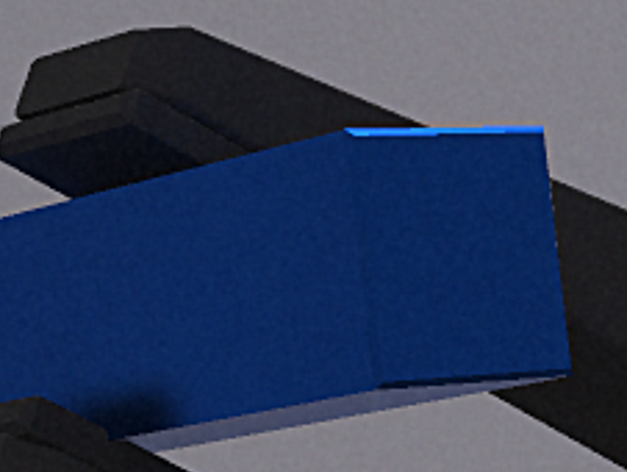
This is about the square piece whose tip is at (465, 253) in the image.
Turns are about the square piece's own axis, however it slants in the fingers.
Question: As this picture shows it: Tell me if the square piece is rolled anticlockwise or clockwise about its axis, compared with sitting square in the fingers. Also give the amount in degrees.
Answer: 27° anticlockwise
